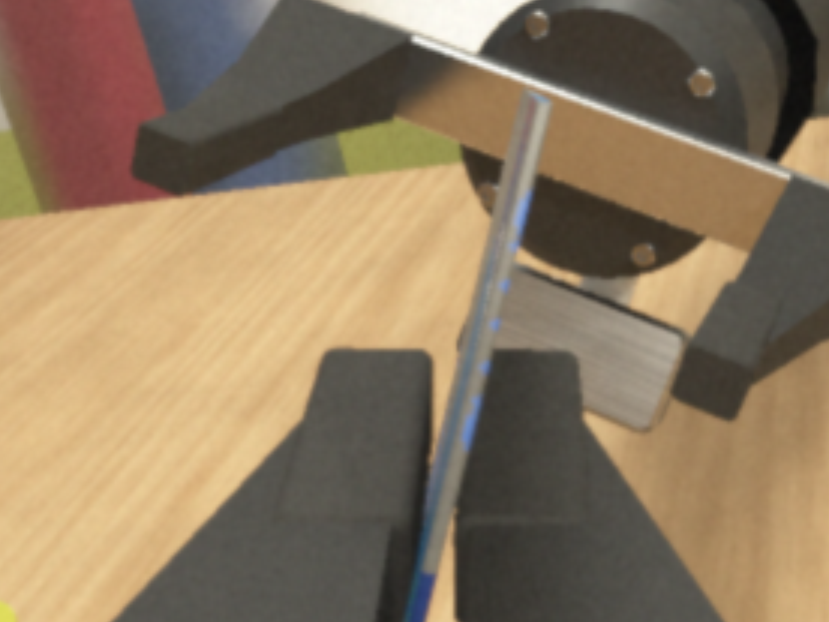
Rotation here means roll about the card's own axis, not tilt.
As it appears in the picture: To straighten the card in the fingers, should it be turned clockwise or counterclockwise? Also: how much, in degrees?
Counterclockwise, 13°
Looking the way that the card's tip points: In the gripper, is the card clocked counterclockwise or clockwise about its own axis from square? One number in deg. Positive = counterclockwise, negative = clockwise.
-13
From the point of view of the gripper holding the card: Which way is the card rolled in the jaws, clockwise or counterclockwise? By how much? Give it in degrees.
Clockwise, 13°
